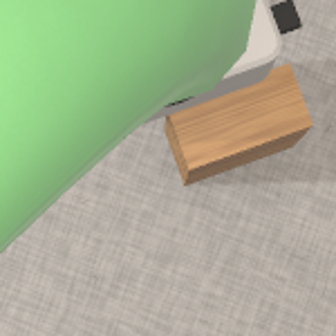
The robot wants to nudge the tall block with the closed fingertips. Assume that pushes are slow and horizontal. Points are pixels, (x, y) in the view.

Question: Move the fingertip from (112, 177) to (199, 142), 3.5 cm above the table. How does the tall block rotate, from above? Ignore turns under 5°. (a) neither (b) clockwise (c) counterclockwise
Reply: a

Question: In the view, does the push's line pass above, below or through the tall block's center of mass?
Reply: Through it
